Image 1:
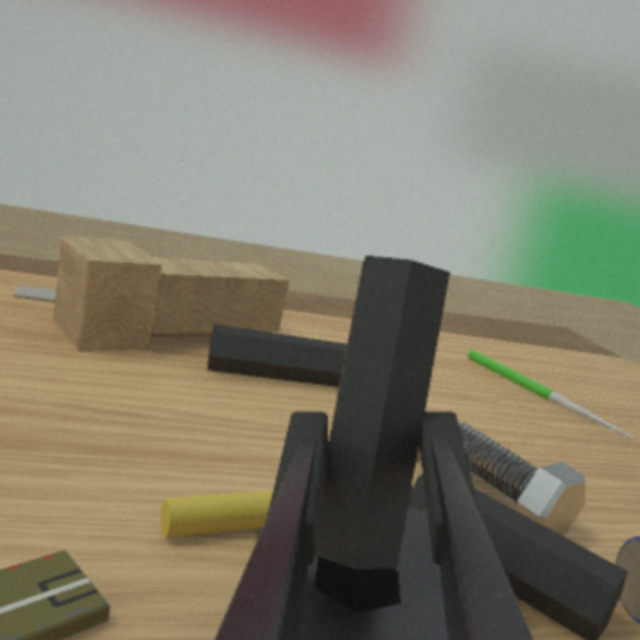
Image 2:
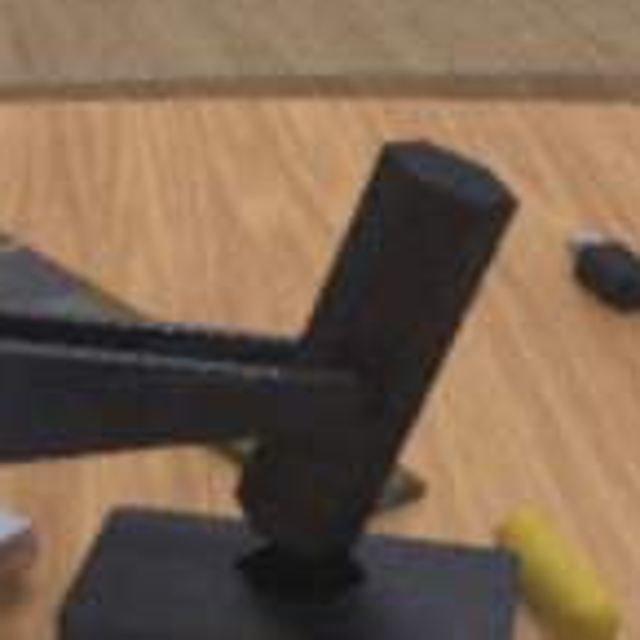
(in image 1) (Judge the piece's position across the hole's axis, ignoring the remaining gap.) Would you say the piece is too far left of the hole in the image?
Yes

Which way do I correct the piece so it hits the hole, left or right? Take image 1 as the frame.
right

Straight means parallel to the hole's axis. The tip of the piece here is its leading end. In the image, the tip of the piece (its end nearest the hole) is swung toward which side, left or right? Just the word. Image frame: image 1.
right

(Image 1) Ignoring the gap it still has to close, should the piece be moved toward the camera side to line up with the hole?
No

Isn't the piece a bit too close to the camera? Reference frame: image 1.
Yes

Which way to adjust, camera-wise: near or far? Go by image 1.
Far.

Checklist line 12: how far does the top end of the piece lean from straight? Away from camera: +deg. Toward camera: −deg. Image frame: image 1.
19°
